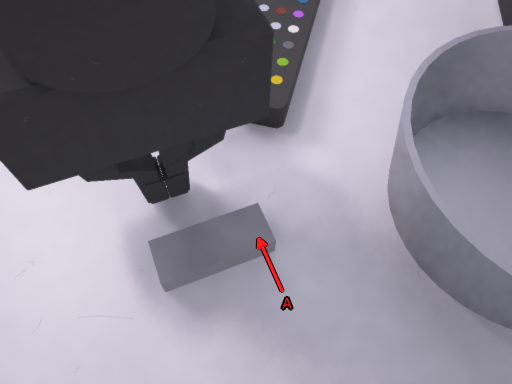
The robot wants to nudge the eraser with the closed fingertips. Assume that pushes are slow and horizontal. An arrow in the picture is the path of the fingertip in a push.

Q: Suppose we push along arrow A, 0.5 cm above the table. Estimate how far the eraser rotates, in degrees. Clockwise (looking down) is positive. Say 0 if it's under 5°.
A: -24
